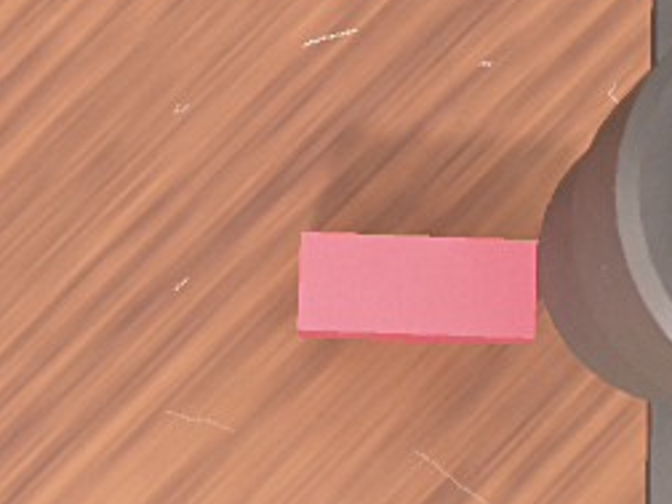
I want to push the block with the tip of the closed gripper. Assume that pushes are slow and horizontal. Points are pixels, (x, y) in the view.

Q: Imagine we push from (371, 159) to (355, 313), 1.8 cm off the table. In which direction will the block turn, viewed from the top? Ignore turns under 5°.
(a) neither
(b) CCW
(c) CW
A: b
